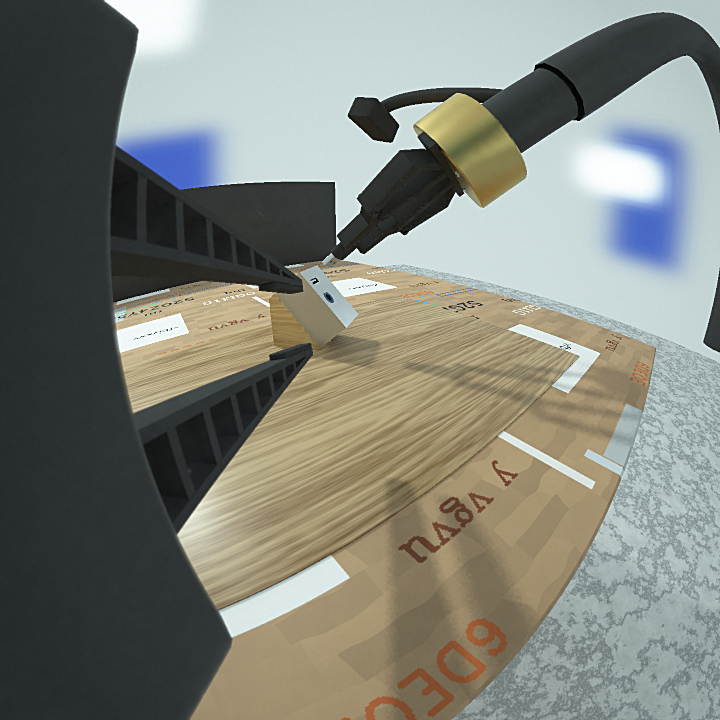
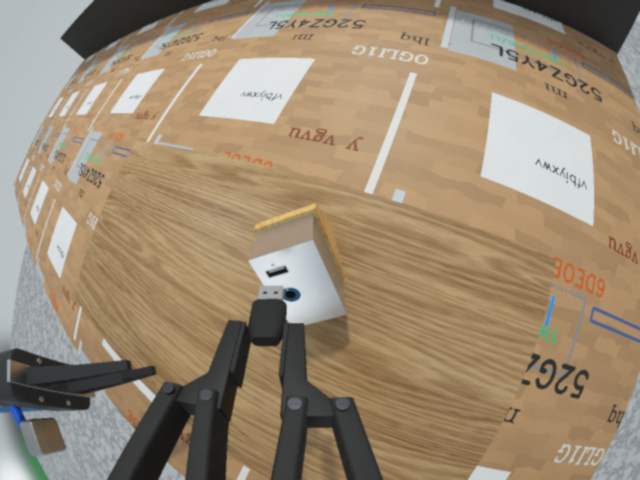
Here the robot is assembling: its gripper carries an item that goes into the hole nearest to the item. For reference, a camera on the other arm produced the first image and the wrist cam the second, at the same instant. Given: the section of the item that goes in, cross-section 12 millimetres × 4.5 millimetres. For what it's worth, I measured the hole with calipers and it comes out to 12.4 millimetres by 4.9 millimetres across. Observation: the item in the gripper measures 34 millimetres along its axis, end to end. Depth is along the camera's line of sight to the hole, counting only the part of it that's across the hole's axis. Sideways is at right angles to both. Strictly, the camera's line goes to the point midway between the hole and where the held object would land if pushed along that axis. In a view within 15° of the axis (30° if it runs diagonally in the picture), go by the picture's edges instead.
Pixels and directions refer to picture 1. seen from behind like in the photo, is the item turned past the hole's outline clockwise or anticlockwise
clockwise
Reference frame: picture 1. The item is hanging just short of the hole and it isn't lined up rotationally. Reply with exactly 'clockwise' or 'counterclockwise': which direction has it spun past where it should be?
clockwise
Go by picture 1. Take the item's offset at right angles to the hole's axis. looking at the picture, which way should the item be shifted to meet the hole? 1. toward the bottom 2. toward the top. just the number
1
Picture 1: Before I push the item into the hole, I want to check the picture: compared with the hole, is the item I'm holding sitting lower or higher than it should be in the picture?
higher
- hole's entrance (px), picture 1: (314, 280)
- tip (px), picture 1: (326, 264)
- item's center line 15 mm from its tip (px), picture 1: (339, 253)
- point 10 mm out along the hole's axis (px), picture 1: (322, 273)
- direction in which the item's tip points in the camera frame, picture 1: [-0.73, 0.52, 0.43]
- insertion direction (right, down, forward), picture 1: [-0.73, 0.51, 0.46]
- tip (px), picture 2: (271, 288)
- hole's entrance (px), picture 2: (277, 271)
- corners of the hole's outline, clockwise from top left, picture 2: (265, 271), (285, 265), (288, 272), (269, 277)
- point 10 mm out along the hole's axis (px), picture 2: (274, 283)
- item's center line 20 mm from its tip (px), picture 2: (268, 317)
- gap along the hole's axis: 18 mm
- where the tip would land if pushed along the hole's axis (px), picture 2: (276, 266)
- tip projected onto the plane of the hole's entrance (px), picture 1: (312, 277)
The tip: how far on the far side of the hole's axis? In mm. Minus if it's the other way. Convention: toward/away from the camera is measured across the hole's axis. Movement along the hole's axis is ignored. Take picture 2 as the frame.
-3
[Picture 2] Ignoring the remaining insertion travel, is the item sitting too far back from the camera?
No.
